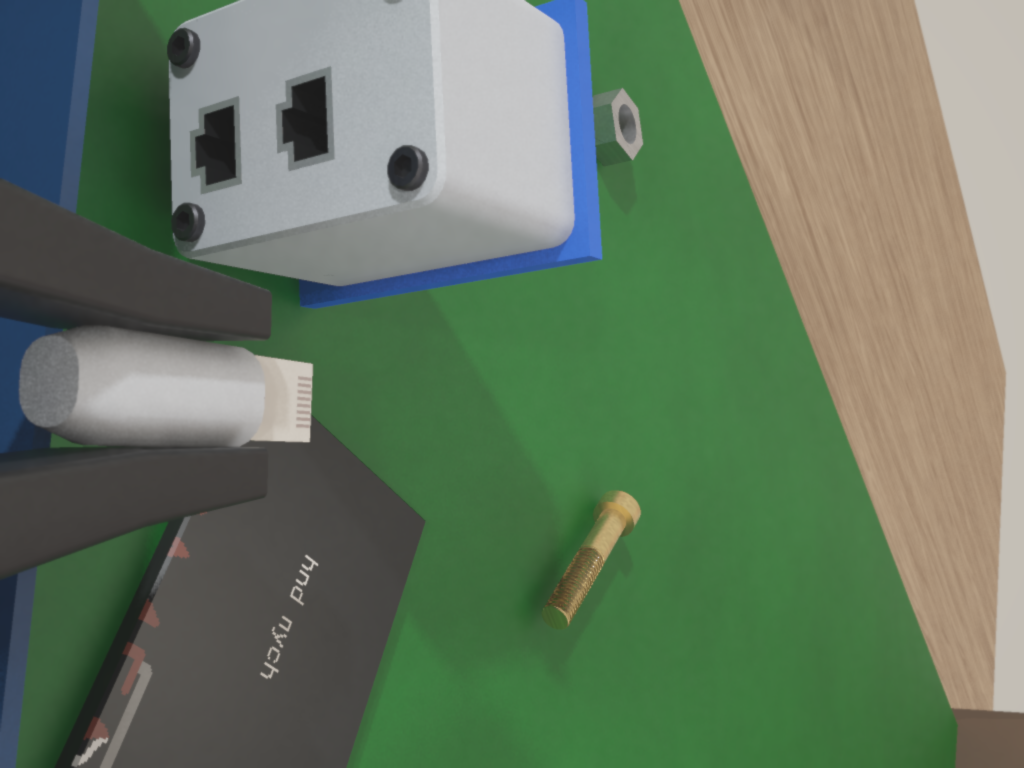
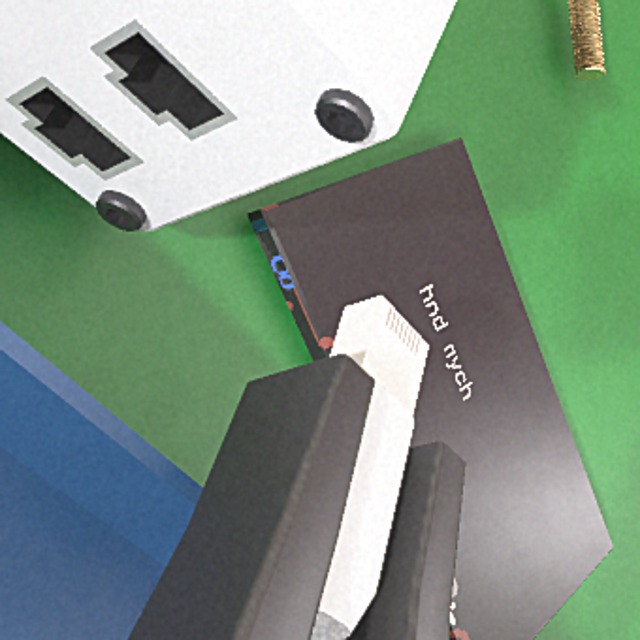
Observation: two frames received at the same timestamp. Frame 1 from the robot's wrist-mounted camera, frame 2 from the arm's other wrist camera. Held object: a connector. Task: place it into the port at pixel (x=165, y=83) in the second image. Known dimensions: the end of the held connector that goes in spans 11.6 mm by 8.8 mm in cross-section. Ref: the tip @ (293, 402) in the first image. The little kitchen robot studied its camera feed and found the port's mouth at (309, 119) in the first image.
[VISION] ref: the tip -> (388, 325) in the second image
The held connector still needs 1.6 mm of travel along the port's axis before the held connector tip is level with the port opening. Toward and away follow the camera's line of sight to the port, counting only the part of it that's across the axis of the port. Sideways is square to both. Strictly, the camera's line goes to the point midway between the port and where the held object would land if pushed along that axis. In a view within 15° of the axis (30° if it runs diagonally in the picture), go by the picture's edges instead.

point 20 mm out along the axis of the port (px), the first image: (209, 82)
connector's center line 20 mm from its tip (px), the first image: (208, 395)
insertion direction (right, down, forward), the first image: [0.53, 0.05, 0.85]
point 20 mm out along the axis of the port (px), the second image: (84, 212)
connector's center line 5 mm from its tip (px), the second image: (381, 351)
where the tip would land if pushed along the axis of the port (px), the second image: (391, 316)
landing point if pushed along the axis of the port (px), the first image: (300, 403)

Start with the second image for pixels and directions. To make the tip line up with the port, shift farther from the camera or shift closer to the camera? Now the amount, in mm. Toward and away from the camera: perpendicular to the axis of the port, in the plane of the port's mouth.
22.9 mm closer

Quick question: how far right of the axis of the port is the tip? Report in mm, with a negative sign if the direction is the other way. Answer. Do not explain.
37.0

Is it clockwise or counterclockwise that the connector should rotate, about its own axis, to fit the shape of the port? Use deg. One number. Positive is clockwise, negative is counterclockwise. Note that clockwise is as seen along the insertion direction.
-5

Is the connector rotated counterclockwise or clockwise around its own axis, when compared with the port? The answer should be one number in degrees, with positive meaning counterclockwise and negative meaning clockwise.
-5

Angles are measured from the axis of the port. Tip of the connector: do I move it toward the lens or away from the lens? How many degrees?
Toward the lens, 9°

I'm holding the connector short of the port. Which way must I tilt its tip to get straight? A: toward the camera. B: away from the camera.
A

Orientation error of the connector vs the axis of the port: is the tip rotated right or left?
left

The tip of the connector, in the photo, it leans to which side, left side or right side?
left
